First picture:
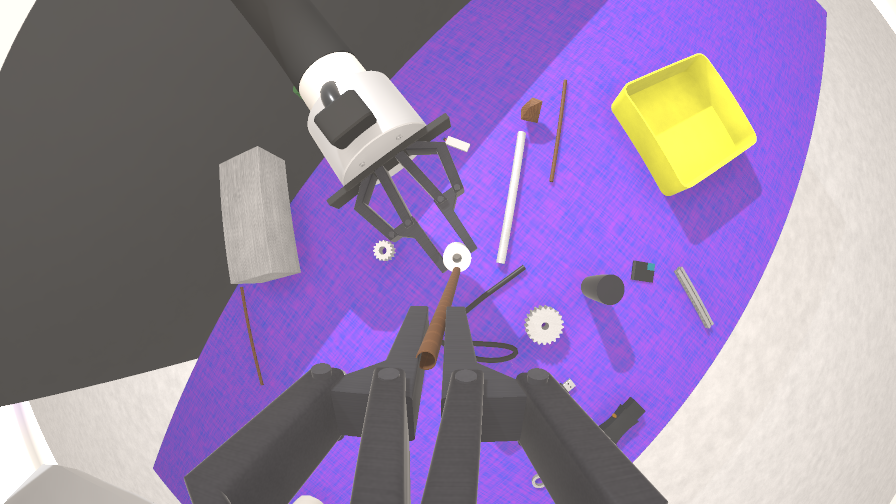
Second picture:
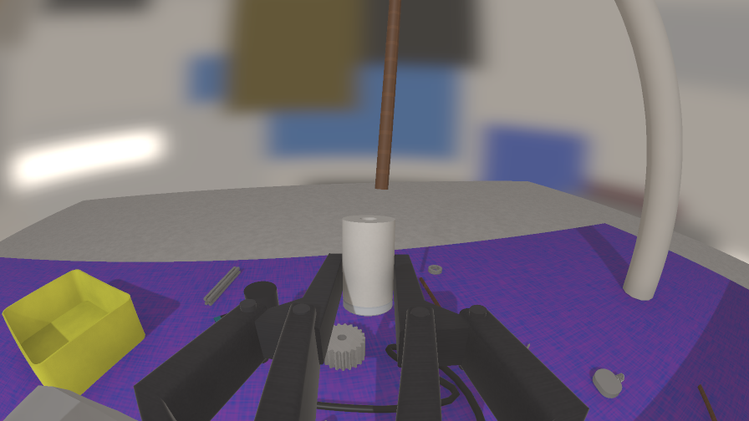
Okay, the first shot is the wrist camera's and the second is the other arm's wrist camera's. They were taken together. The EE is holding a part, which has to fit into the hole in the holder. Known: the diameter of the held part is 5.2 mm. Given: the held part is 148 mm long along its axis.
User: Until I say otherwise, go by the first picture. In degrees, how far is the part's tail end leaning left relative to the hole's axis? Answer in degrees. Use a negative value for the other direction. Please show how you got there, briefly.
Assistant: Leading end at [456, 270]
50 mm back along its center line: [451, 284]
If it were straight, that would be at [457, 282]
The difference has a component of 5.6 px left
At about 1.95 px/mm, that's 5.6 / 1.95 = 2.9 mm
Its tail end leans asin(2.9 / 50) = 3° that way, so its leading end points right
Answer: 3

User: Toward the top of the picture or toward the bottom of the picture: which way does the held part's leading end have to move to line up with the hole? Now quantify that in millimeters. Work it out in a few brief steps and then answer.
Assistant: Leading end at [456, 270], hole at [457, 258]
Gap along the axis ≈ 10.7 mm
Pushed straight in, it lands at [456, 268]
Its miss has a component of 10.5 px toward the bottom of the picture
Scale that way ≈ 1.45 px/mm
Offset = 10.5 / 1.45 = 7.2 mm
Answer: 7.2 mm up

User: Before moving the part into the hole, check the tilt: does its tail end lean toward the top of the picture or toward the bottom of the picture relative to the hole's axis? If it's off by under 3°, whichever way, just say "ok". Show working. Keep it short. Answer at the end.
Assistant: Leading end at [456, 270]
50 mm back along its center line: [451, 284]
If it were straight, that would be at [457, 282]
The difference has a component of 2.1 px toward the bottom of the picture
At about 1.92 px/mm, that's 2.1 / 1.92 = 1.1 mm
Its tail end leans asin(1.1 / 50) = 1° that way, so its leading end points toward the top of the picture
Answer: ok

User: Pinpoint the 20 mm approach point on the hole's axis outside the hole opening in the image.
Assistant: [457, 261]

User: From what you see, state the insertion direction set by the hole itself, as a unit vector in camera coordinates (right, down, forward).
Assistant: [0.02, -0.07, 1.00]

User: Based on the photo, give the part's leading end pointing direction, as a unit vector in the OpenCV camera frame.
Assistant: [0.07, -0.09, 0.99]

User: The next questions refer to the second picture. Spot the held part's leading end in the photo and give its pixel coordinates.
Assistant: [381, 189]

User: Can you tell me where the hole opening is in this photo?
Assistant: [368, 218]

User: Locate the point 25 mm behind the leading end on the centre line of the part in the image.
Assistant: [386, 124]

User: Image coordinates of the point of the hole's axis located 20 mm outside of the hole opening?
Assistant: [369, 164]

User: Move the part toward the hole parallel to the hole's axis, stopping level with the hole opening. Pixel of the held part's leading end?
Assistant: [380, 216]

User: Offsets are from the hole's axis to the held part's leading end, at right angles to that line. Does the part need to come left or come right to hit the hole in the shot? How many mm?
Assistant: Left, 4.6 mm

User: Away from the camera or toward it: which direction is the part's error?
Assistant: Away from the camera.

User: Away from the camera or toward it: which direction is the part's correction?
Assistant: Toward the camera.
